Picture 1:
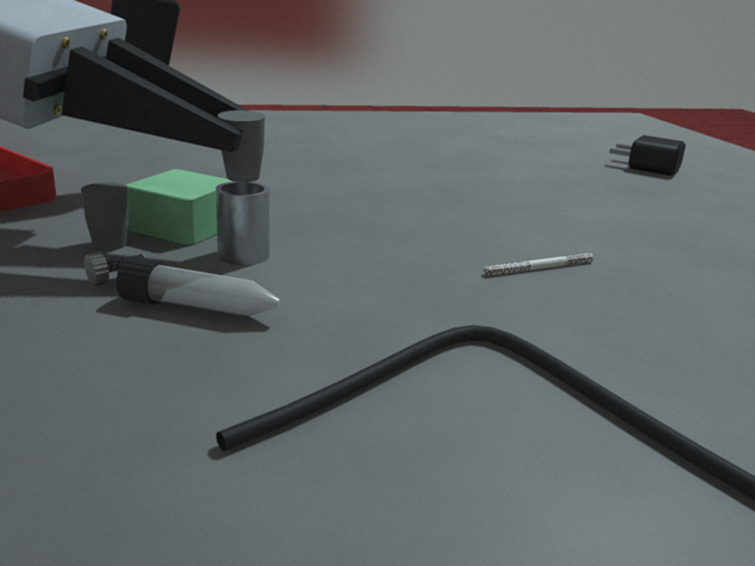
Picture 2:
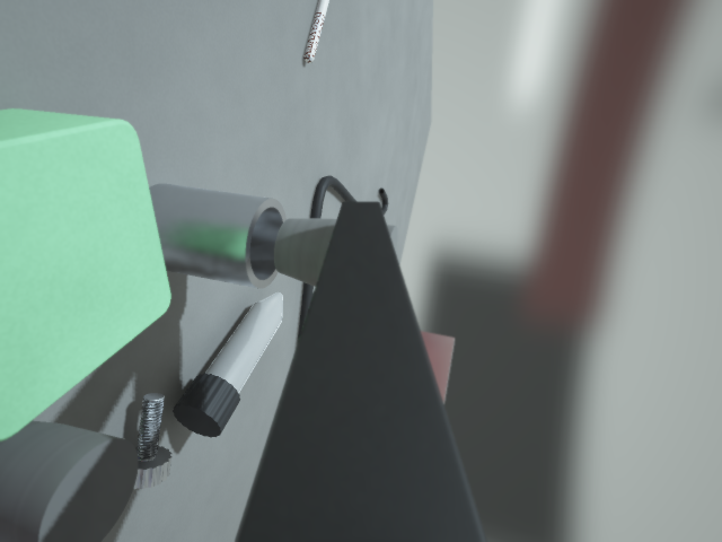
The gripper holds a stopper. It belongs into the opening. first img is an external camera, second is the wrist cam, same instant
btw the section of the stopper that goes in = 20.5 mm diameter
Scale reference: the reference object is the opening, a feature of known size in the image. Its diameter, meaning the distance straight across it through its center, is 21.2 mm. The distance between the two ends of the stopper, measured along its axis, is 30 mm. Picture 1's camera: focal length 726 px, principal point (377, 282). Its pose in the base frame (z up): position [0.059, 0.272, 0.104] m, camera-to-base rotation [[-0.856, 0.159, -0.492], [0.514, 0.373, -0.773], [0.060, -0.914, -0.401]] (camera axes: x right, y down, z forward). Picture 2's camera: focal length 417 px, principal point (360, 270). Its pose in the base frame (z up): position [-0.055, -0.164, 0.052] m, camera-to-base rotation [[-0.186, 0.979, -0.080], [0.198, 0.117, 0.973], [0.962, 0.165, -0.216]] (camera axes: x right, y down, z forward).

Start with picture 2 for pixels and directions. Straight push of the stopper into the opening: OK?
Yes. It's lined up and straight, so push it straight in.
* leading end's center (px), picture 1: (243, 177)
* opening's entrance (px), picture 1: (242, 188)
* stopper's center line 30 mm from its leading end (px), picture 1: (241, 115)
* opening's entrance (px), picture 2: (268, 244)
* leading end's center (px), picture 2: (285, 245)
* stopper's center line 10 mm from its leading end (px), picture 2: (319, 252)
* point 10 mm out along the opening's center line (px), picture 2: (300, 249)
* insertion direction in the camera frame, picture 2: [-0.96, -0.17, 0.22]
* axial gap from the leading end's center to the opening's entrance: 5.4 mm
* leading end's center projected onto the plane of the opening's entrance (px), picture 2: (268, 243)
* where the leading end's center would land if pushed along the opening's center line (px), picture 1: (243, 188)
